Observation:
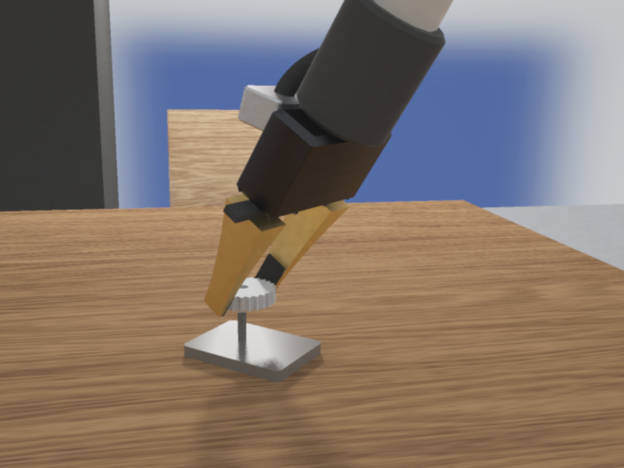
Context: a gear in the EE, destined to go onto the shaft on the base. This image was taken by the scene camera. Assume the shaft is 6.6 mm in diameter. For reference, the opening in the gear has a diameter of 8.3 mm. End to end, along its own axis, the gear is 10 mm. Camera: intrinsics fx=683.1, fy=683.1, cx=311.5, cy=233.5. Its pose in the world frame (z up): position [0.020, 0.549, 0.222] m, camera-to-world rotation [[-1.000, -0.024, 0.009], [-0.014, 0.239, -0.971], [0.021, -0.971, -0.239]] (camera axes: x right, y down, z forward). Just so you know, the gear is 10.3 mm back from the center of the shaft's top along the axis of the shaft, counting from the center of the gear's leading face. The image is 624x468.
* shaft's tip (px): [242, 313]
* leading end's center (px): [242, 300]
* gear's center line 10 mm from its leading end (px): [243, 287]
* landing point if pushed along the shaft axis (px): [243, 313]
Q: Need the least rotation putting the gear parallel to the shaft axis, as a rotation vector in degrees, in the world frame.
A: [0, 0, 0]
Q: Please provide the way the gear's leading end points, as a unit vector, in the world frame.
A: [0.00, 0.00, -1.00]
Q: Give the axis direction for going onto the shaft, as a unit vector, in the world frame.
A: [0.00, 0.00, -1.00]
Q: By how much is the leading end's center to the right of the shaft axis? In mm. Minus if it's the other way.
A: 0.7
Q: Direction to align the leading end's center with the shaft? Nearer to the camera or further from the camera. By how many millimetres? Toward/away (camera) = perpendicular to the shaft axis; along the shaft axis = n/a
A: 0.4 mm further
